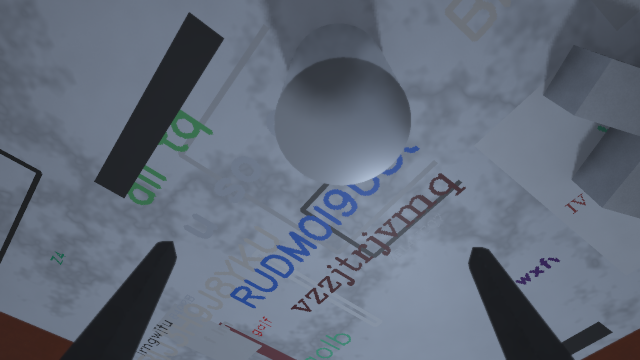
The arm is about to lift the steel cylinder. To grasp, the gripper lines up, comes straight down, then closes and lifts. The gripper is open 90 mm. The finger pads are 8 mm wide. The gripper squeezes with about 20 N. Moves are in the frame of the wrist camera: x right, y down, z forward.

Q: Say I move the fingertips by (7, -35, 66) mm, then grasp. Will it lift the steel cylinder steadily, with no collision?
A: No.

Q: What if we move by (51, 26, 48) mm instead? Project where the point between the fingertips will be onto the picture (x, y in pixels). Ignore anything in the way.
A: (440, 291)

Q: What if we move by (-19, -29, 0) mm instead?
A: (261, 157)

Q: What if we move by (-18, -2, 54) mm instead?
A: (280, 225)

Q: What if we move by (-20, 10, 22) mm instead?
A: (265, 268)

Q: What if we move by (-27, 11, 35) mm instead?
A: (253, 264)

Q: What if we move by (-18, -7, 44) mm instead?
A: (278, 214)

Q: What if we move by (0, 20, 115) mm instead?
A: (321, 250)

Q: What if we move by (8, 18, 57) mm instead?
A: (338, 268)
